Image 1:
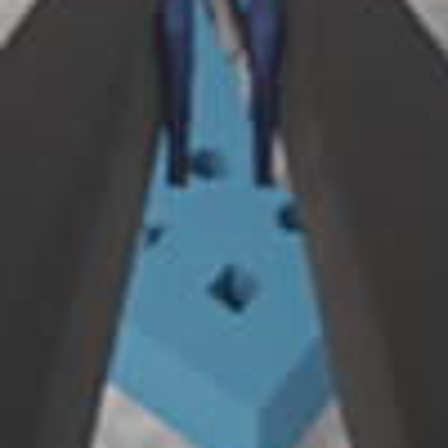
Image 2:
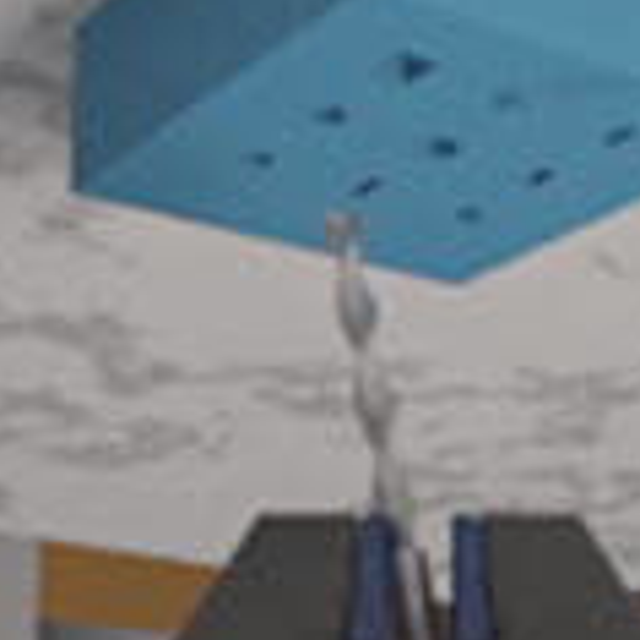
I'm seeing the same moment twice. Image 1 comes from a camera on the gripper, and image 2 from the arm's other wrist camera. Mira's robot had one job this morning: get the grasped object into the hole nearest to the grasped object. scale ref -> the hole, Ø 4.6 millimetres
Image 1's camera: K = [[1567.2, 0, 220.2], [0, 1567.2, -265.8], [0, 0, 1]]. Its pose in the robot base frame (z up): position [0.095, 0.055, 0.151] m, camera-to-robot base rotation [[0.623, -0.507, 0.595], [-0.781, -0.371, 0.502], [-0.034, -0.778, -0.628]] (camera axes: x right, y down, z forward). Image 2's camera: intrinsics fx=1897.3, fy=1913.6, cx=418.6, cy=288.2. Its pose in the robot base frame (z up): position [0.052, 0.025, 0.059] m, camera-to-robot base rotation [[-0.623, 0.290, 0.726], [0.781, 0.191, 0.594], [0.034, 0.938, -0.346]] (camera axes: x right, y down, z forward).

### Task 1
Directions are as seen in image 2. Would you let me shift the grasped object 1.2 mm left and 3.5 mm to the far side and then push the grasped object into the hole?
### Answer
No. Swing the grasped object's rear end 8° left and 8° to the far side, pivoting on its leading end. Then make that move, and slide it straight in.
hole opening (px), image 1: (293, 217)
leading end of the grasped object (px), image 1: (282, 184)
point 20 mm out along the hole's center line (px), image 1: (292, 119)
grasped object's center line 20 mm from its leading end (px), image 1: (255, 100)
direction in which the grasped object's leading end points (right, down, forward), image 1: [0.18, 0.67, 0.72]
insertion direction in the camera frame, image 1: [0.03, 0.78, 0.63]
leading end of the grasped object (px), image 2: (339, 216)
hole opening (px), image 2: (325, 116)
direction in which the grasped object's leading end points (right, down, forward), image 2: [-0.18, -0.87, 0.46]
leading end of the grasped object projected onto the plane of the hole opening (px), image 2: (337, 100)
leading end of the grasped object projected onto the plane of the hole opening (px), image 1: (283, 241)
